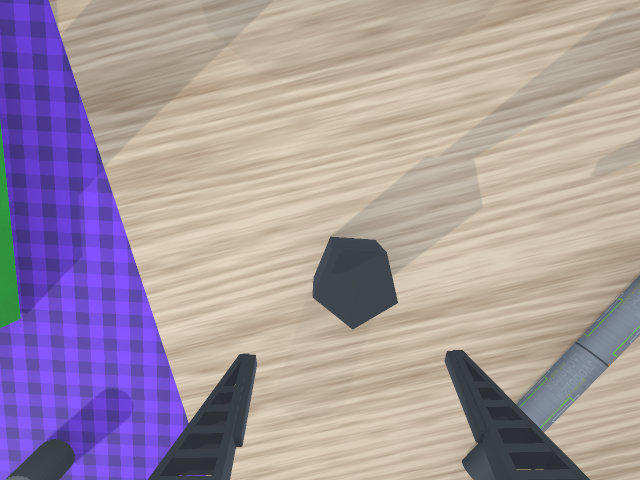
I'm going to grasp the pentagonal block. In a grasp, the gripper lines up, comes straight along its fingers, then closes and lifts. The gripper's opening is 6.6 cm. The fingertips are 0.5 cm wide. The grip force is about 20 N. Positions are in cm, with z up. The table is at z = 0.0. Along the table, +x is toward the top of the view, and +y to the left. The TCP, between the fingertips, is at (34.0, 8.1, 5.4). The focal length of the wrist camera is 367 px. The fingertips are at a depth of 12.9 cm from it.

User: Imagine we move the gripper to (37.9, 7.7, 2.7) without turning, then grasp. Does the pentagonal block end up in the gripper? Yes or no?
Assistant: No

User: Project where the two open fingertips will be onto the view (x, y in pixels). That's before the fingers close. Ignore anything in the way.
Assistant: (275, 238) and (438, 235)

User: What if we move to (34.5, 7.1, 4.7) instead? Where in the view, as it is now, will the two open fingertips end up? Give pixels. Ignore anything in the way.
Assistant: (285, 337) and (465, 334)
